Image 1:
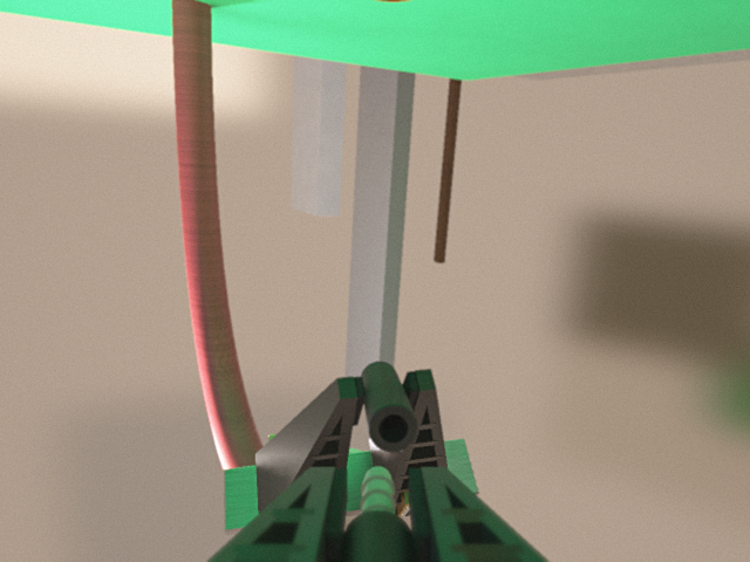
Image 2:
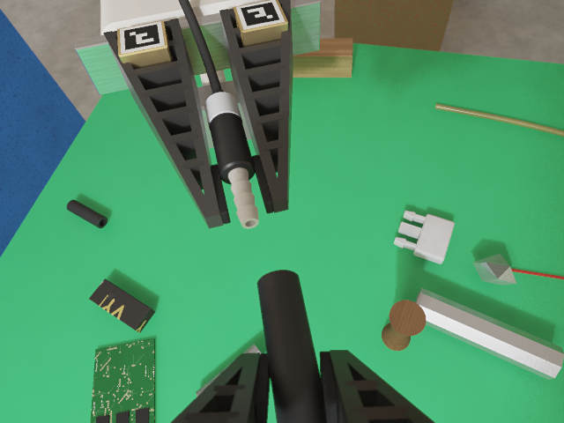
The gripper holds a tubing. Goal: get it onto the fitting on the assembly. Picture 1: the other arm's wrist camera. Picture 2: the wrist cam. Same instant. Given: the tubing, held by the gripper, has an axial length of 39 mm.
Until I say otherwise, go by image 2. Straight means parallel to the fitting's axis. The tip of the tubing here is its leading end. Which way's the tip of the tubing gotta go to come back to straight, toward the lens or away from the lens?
Toward

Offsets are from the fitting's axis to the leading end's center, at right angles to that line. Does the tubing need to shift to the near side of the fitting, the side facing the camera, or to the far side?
near

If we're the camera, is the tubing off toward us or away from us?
away from us

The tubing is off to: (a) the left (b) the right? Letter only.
b

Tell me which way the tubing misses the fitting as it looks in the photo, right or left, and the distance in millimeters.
Right, 3.4 millimeters

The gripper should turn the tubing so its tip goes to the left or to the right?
So the tip goes to the left.

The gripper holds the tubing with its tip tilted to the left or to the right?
The tip is tilted to the right.

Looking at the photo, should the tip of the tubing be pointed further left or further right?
It should be pointed further left.
